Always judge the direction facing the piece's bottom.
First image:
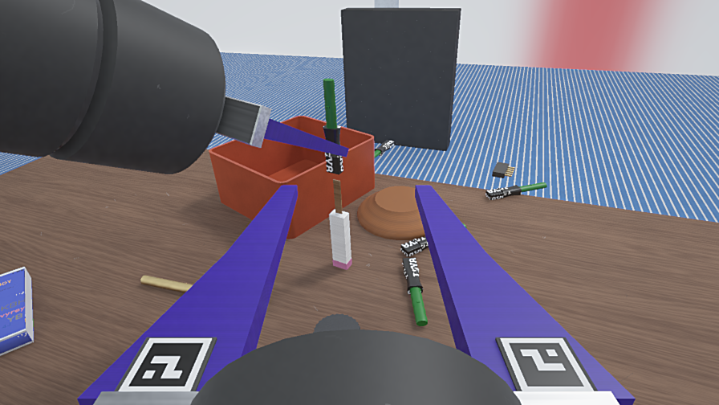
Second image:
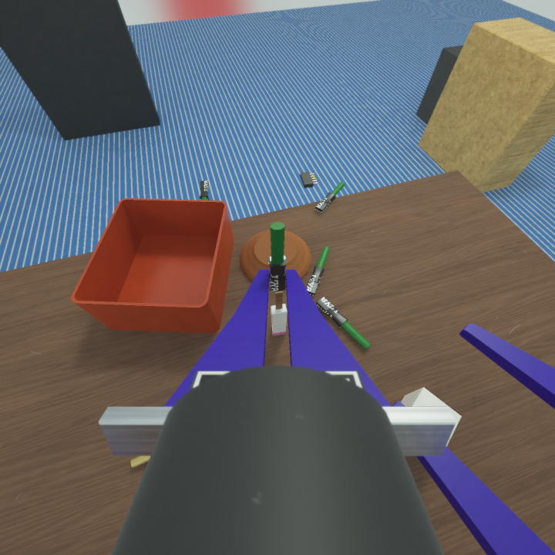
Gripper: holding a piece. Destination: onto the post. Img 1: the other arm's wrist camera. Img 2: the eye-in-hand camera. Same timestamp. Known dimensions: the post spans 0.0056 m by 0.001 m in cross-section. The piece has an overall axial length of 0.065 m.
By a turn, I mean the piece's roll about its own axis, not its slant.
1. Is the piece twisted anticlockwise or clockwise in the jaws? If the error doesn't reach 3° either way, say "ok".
Clockwise
